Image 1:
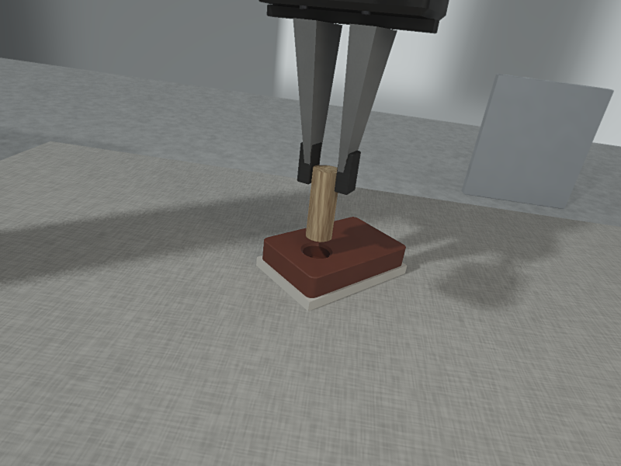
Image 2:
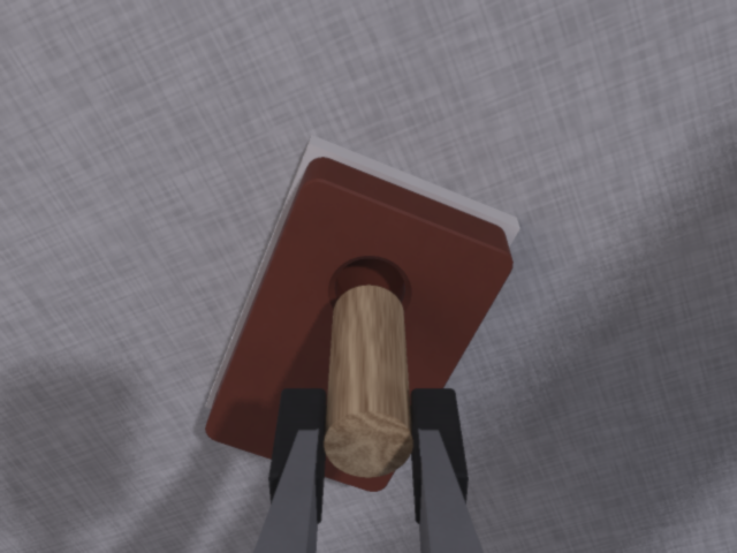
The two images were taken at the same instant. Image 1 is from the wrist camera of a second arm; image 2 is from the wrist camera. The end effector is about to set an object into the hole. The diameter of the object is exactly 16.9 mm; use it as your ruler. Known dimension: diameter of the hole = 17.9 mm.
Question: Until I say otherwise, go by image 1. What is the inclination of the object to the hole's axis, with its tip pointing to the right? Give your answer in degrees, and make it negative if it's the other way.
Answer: +1
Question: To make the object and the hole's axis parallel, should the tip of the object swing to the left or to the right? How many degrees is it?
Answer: left, 1°
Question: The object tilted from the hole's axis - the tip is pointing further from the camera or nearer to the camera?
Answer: nearer
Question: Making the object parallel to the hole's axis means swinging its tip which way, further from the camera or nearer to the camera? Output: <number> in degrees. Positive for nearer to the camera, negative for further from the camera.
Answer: -2
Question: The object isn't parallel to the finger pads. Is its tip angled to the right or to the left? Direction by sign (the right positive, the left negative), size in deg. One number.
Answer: 0
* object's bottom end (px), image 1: [318, 236]
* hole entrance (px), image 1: [316, 250]
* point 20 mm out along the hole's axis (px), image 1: [320, 222]
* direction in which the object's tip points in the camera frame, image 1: [-0.10, 0.90, 0.42]
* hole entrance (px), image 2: [369, 292]
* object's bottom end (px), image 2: [368, 315]
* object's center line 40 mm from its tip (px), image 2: [368, 428]
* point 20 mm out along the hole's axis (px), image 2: [367, 337]
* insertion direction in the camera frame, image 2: [0.03, -0.49, 0.87]
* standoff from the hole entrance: 11 mm
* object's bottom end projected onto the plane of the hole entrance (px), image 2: [369, 292]
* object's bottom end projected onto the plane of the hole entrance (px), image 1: [316, 250]
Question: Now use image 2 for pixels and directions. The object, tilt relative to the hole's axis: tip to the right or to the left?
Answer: left
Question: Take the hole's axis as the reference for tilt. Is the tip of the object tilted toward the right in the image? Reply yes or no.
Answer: no
